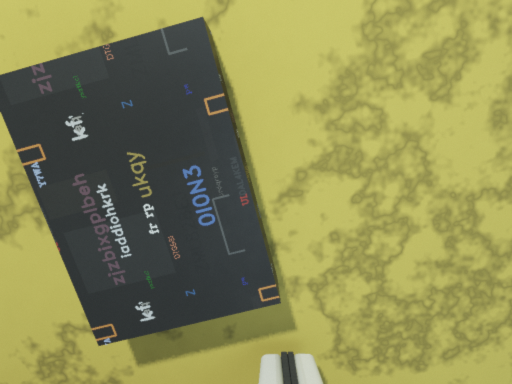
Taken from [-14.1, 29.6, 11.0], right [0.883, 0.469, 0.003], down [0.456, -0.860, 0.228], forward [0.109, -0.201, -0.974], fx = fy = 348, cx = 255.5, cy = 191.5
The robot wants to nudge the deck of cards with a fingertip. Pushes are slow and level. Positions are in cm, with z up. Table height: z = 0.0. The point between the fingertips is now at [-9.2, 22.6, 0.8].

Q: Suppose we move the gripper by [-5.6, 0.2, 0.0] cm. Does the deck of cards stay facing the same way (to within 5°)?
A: No.
